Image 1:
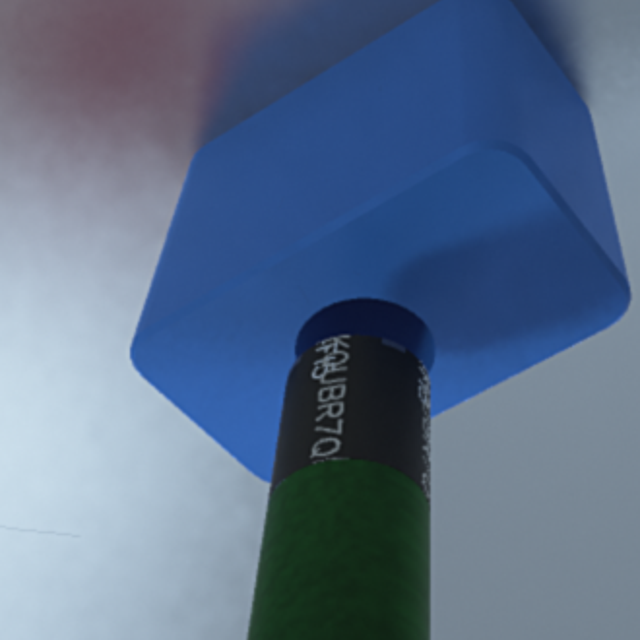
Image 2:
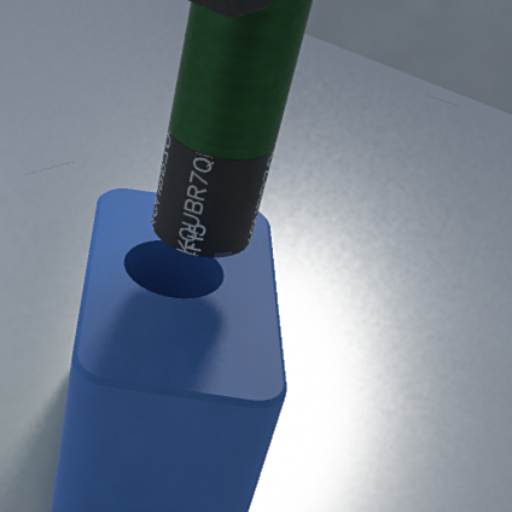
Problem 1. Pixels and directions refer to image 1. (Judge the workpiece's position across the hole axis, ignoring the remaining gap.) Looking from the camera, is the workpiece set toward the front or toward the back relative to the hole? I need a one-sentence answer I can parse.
It is set toward the front.
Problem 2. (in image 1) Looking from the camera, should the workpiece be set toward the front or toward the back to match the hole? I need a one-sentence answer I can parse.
It should be set toward the back.
